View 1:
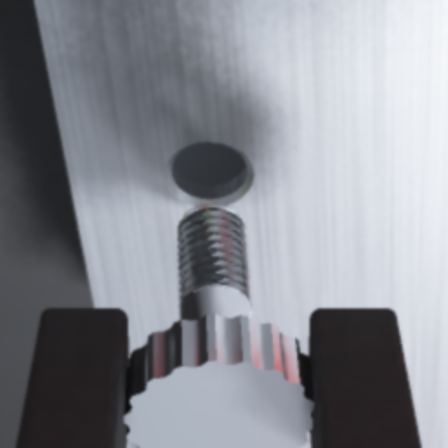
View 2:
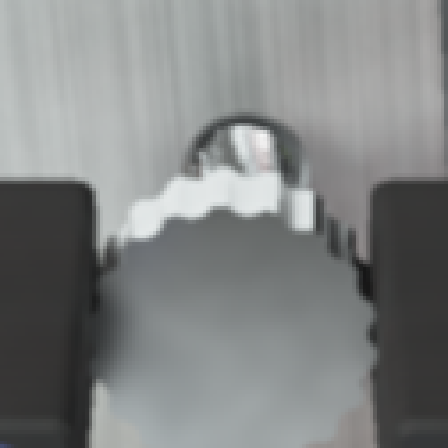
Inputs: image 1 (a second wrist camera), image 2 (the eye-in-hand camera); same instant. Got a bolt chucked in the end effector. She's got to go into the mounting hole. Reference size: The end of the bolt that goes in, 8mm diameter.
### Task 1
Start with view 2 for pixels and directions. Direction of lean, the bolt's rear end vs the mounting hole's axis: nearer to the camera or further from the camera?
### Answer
Nearer

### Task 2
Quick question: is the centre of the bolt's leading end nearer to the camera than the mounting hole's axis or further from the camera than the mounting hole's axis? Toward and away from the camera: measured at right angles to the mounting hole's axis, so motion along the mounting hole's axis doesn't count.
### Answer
Nearer

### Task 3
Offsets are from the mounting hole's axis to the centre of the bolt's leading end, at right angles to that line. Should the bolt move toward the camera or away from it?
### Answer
away

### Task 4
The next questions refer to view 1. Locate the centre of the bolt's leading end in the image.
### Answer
[211, 226]

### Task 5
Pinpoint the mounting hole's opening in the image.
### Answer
[209, 175]

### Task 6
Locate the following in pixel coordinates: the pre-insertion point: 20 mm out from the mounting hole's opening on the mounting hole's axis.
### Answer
[208, 300]

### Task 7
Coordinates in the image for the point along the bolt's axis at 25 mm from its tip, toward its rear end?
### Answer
[219, 402]

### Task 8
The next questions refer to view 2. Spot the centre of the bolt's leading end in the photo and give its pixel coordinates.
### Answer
[244, 171]

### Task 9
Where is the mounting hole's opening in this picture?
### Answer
[246, 172]

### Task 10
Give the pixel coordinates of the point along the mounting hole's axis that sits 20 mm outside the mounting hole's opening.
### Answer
[248, 294]

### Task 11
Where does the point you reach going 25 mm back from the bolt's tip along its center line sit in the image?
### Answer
[232, 324]

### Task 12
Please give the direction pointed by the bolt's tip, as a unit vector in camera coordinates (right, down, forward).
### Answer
[0.04, -0.29, 0.96]

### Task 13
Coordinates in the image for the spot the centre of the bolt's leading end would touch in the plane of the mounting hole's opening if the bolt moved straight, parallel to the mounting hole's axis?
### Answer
[243, 140]

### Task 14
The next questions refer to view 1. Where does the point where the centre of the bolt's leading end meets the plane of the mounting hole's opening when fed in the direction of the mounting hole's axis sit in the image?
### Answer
[211, 193]
